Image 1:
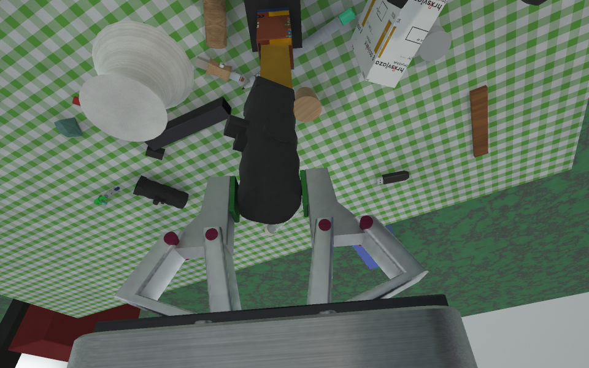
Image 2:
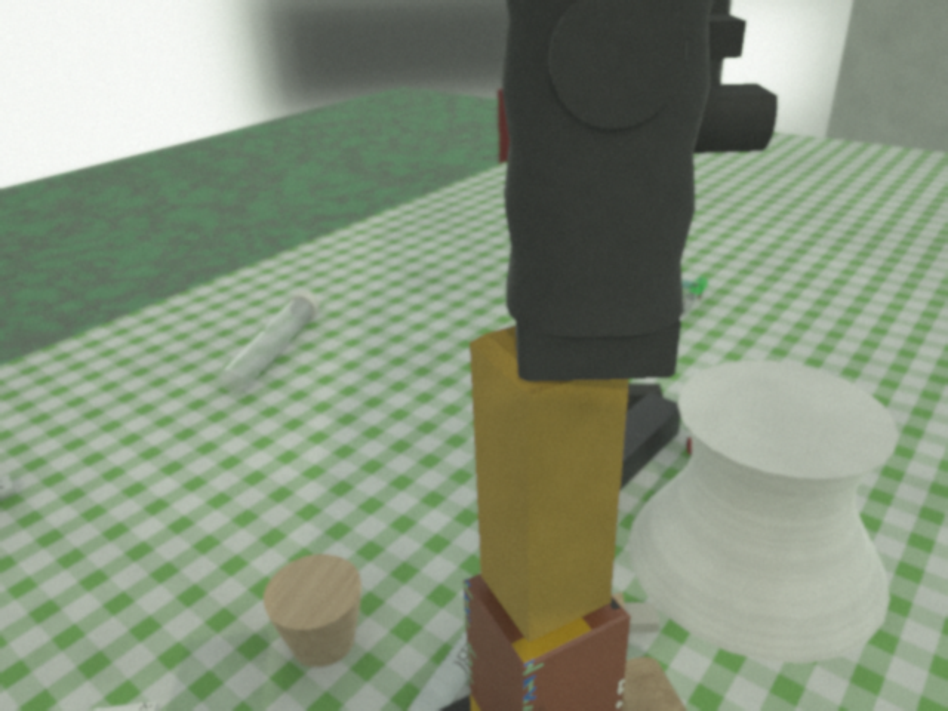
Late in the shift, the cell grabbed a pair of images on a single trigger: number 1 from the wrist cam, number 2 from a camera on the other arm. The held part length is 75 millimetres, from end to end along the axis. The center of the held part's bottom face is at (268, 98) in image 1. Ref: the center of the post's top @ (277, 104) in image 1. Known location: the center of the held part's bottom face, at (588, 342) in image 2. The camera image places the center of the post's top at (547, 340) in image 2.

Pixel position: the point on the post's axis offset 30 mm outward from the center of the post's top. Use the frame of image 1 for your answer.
(279, 139)

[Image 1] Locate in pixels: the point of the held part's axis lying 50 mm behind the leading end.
(269, 162)

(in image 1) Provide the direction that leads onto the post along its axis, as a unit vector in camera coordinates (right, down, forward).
[-0.06, -0.75, 0.66]

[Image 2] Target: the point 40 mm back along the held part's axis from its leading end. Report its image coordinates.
(601, 62)

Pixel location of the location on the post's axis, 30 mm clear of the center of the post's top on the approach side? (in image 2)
(550, 145)

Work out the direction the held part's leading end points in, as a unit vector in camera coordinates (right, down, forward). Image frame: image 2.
[0.04, 0.86, 0.51]

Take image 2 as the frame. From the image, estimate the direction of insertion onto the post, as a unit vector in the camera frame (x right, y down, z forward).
[0.04, 0.86, 0.51]

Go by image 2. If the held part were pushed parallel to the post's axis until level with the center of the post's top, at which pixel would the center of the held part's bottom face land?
(588, 344)

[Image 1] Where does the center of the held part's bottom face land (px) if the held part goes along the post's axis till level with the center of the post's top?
(268, 98)

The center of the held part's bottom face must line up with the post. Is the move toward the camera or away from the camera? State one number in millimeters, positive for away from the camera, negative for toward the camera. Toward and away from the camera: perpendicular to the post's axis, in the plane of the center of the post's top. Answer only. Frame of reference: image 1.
+3.8

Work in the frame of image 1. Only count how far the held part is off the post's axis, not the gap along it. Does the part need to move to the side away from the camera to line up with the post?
Yes

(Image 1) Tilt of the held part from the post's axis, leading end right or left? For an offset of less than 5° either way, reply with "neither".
neither

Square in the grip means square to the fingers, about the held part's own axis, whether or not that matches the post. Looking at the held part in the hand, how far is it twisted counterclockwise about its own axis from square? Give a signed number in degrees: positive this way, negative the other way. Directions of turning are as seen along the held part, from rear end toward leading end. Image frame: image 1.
-29

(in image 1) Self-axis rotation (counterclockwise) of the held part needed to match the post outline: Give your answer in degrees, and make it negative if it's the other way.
+29

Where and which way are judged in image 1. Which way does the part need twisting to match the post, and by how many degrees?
Counterclockwise, 29°

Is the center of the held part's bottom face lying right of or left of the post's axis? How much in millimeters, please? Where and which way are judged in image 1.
Left, 5.1 mm

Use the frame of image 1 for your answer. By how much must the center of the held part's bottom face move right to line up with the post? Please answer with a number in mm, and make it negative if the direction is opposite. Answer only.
+5.1
